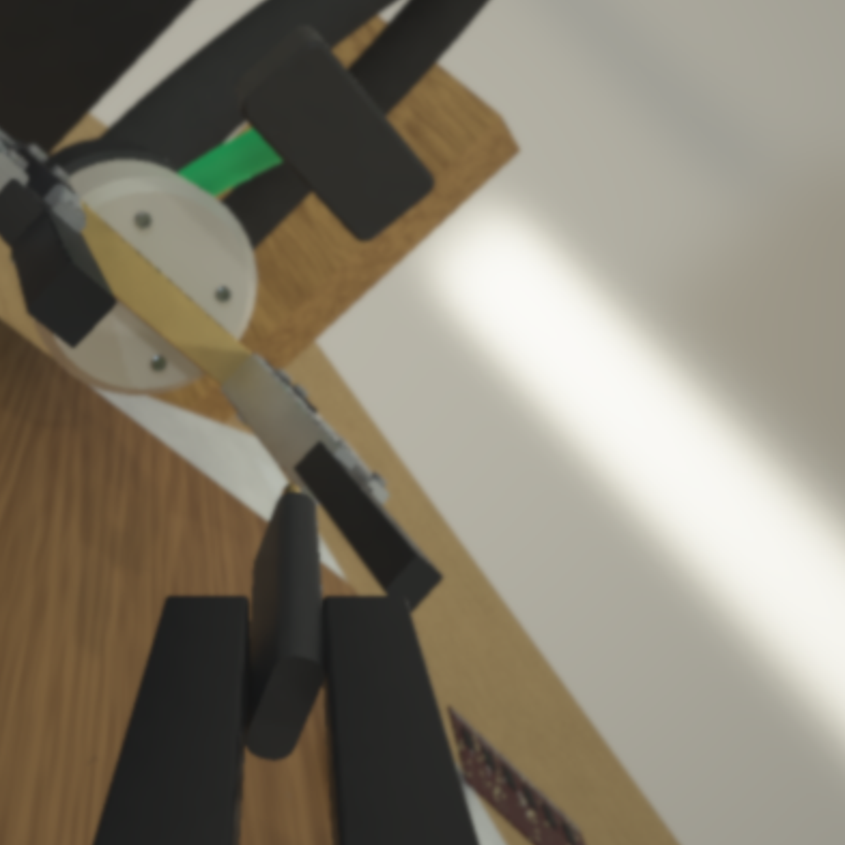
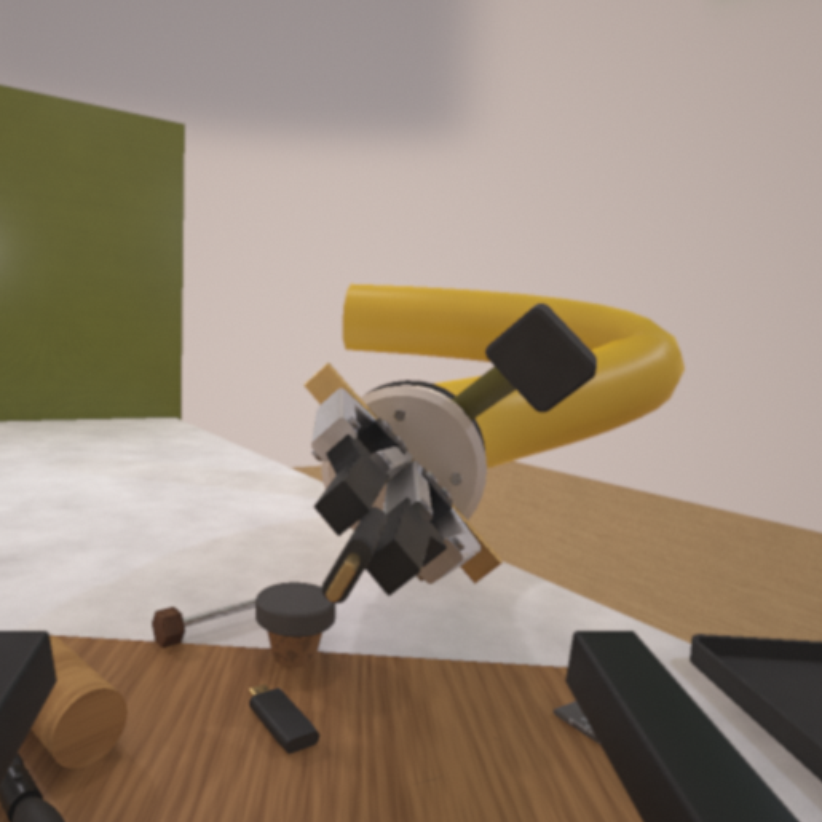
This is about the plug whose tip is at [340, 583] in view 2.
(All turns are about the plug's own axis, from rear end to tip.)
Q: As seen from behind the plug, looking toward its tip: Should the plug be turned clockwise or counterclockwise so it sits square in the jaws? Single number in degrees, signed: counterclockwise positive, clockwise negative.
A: +19
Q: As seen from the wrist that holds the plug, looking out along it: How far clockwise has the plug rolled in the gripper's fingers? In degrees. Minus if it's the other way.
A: +19
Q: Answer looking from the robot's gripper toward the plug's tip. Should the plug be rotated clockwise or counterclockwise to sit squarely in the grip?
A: Counterclockwise
